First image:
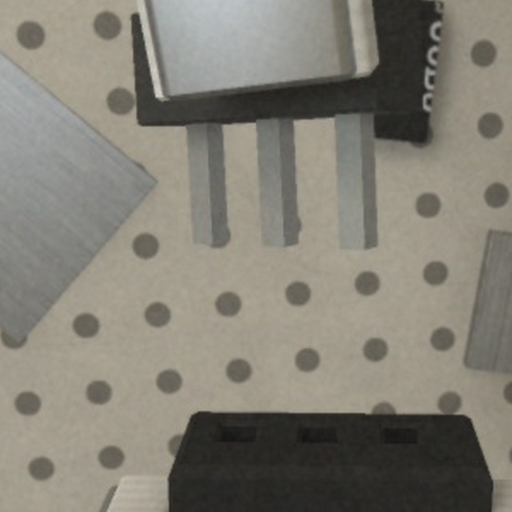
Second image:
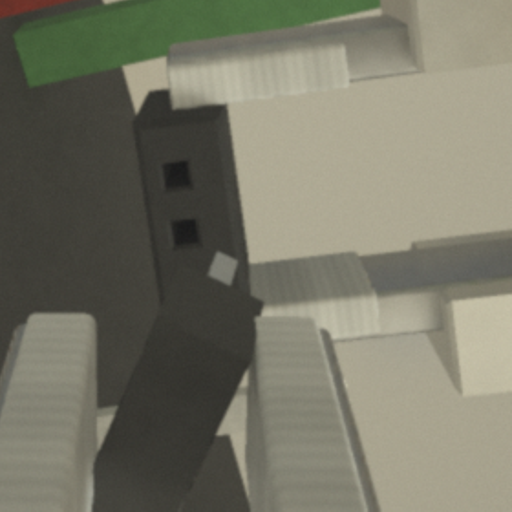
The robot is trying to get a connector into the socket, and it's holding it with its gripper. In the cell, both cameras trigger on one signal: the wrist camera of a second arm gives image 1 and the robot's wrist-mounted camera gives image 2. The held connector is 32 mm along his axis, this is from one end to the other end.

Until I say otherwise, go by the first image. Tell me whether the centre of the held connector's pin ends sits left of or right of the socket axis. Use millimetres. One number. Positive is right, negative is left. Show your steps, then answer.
Leading end at [280, 245], socket at [320, 431]
Gap along the axis ≈ 29.1 mm
Pushed straight in, it lands at [281, 441]
Its miss has a component of 38.1 px left
Scale that way ≈ 6.91 px/mm
Offset = 38.1 / 6.91 = 5.5 mm
Answer: -5.5
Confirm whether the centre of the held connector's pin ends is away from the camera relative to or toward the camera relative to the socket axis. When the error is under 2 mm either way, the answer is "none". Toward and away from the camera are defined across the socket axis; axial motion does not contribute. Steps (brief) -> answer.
The first image: leading end at [280, 245], socket at [320, 431]
The second image: leading end at [196, 324], socket at [184, 233]
Let g be the gap along the axis, d the offset away from the first image's camera, and s the offset to the right in the first image
s ≈ -5.5 mm
In the first image it looks 24.2 mm out along the axis: 0.88 g + 0.47 d + 0.01 s = 24.2
In the second image it looks 4.5 mm across the axis (right is positive): -0.94 d - 0.33 s = 4.5
Solving: g = 29.1 mm, d = -2.9 mm
Answer: toward
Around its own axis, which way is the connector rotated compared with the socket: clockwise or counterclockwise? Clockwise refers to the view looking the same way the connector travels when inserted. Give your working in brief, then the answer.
Across its leading end, its midline runs from [200, 242] to [371, 248]
Matched to the socket, that would run from [178, 249] to [383, 241]
So it's rolled about 30° clockwise
Answer: clockwise
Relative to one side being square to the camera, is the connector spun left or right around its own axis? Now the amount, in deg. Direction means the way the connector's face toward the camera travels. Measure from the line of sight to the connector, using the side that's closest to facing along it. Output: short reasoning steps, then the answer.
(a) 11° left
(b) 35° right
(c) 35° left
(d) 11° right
Across its leading end, its midline runs from [200, 242] to [371, 248]
Square to the camera, that would run from [177, 250] to [382, 240]
So it's rolled about 35° left
Answer: c
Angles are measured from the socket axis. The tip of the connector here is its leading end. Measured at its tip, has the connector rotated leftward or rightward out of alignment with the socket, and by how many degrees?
Rightward, 2°
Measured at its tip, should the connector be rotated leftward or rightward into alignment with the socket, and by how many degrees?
Leftward, 2°
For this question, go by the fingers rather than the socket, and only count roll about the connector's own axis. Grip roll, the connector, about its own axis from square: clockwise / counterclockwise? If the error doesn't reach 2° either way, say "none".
clockwise
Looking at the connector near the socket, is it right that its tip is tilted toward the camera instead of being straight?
Yes
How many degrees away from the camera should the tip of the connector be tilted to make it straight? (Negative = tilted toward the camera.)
8°
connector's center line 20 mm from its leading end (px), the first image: [273, 95]
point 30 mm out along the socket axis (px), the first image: [321, 233]
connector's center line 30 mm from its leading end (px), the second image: [156, 441]
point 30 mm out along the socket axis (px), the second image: [173, 298]
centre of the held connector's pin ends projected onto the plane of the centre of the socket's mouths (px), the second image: [203, 257]
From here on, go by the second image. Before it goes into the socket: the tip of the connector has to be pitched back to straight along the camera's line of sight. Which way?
Away from the lens
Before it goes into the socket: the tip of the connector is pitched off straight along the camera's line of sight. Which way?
Toward the lens
